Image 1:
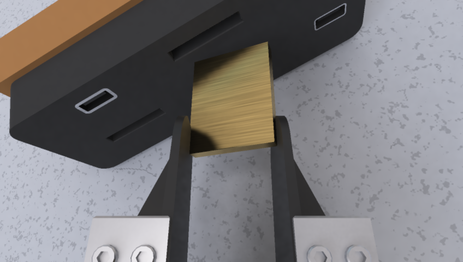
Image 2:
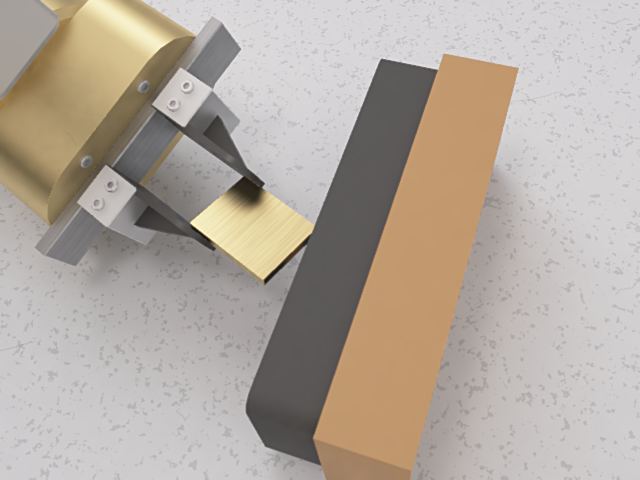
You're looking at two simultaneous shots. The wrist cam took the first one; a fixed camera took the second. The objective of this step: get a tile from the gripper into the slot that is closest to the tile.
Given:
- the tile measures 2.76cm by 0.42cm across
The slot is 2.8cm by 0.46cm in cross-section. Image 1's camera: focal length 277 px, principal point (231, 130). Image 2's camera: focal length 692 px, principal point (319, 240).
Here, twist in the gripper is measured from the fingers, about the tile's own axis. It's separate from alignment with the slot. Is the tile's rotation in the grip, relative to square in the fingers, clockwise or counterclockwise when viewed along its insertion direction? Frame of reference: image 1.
Counterclockwise

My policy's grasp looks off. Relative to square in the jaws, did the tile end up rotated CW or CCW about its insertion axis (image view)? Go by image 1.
CCW

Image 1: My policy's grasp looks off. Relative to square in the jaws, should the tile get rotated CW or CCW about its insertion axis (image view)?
CW

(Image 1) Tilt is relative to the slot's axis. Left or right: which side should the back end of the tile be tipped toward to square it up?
Right

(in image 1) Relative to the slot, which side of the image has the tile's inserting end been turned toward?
Right

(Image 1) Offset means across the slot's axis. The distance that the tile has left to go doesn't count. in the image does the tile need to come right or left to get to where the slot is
left

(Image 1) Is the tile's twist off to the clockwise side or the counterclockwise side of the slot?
counterclockwise

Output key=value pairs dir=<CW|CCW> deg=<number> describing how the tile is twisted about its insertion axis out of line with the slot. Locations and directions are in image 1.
dir=CCW deg=3.9

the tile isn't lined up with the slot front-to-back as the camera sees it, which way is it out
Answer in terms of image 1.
back, away from the camera

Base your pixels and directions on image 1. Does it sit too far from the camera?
Yes.

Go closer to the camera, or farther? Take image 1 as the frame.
Closer.
